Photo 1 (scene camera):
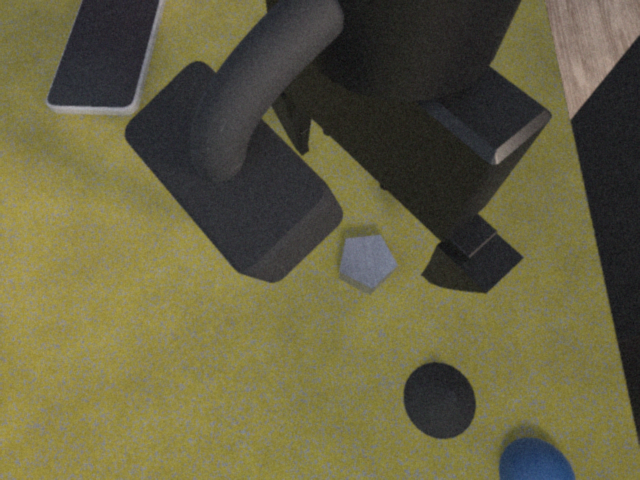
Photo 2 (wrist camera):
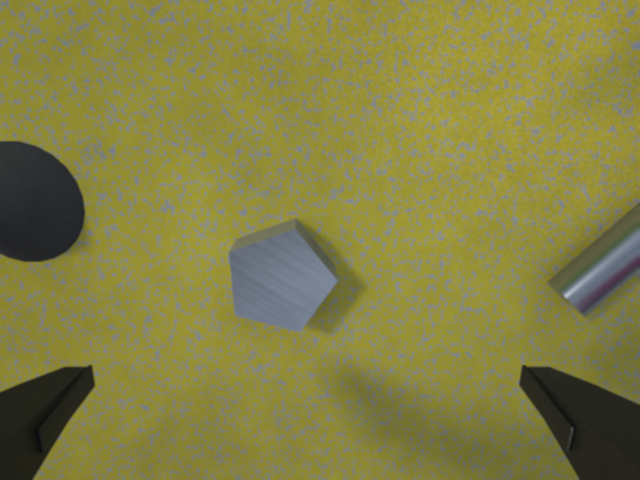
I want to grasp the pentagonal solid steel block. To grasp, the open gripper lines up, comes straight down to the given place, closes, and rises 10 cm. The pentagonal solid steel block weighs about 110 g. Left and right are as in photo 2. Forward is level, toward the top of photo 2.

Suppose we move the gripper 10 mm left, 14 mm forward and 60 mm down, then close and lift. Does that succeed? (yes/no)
no

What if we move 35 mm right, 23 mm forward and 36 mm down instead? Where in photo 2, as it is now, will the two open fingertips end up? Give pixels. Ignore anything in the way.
(268, 227) and (596, 229)

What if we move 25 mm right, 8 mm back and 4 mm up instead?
(212, 416) and (638, 415)

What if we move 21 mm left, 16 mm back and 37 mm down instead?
(87, 350) and (391, 350)

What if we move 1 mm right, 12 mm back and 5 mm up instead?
(95, 437) and (525, 435)

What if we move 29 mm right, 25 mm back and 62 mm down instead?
(264, 334) and (515, 334)

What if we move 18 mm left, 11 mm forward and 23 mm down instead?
(59, 287) and (418, 288)
